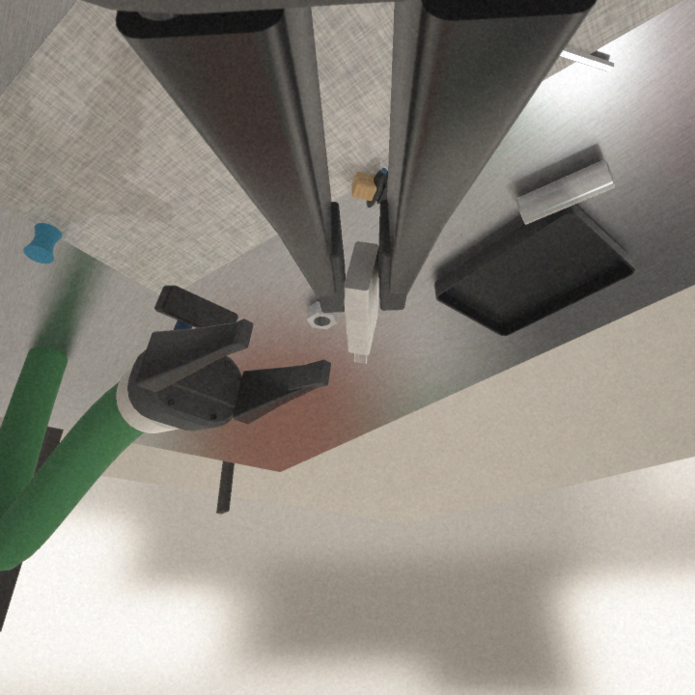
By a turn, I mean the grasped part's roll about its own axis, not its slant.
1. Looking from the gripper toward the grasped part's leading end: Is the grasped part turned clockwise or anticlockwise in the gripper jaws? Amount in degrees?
Clockwise, 13.0°

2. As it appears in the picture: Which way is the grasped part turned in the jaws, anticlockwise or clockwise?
Clockwise

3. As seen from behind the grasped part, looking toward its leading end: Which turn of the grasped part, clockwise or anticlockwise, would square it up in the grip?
Anticlockwise
